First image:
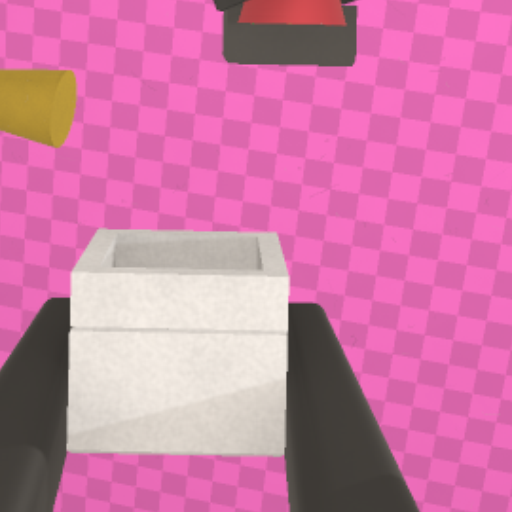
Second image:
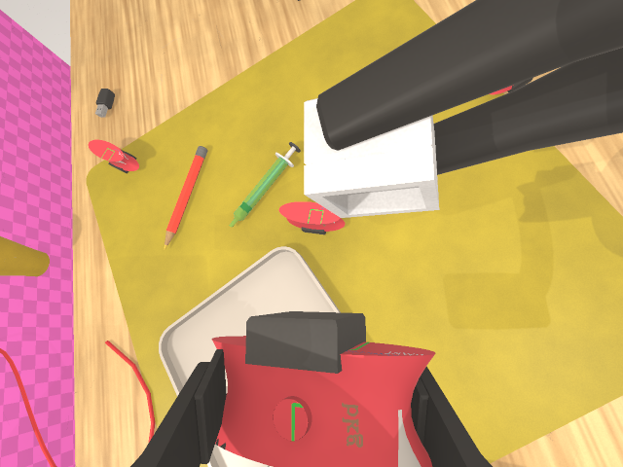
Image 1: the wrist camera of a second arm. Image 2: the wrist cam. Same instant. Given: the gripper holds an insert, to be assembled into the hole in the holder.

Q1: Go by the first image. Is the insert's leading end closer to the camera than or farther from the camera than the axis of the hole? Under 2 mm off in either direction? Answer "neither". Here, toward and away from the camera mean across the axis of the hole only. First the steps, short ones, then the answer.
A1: The first image: leading end at (285, 63), hole at (184, 250)
The second image: leading end at (309, 314), hole at (377, 202)
Let g be the gap along the axis, d the offset away from the first image's camera, and s the offset to the right in the first image
s ≈ 14.6 mm
In the first image it looks 29.4 mm out along the axis: 0.98 g + 0.22 d - 0.01 s = 29.4
In the second image it looks -15.2 mm across the axis (right is positive): -0.99 d - 0.17 s = -15.2
Solving: g = 27.3 mm, d = 12.8 mm
=> Farther
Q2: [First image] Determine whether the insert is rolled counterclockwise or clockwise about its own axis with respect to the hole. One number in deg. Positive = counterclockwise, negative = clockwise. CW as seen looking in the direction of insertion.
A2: 2
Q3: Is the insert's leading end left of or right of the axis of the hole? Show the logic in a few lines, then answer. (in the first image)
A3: Leading end at (285, 63), hole at (184, 250)
Gap along the axis ≈ 27.4 mm
Pushed straight in, it lands at (280, 234)
Its miss has a component of 95.7 px right
Scale that way ≈ 6.54 px/mm
Offset = 95.7 / 6.54 = 14.6 mm
=> Right
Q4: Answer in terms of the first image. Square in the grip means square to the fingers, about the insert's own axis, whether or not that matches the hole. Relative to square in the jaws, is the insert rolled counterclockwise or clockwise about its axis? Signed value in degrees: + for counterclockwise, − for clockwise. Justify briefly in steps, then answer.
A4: Across its leading end, its midline runs from (227, 61) to (342, 64)
Square in the fingers, that would run from (231, 61) to (341, 65)
So it's rolled about 24° counterclockwise
=> 24
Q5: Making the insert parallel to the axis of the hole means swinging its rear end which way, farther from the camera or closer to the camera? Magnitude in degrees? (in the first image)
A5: 0°
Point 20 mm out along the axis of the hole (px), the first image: (187, 113)
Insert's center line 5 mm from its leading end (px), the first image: (285, 31)
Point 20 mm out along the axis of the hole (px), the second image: (380, 281)
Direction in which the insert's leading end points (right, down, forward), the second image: [0.00, -0.99, 0.16]
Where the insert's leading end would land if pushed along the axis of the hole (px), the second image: (310, 193)
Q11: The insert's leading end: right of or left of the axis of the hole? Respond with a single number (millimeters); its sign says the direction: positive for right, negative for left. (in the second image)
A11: -16.3
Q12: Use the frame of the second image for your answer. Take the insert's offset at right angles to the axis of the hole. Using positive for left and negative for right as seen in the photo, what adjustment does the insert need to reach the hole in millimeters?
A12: -16.3 mm
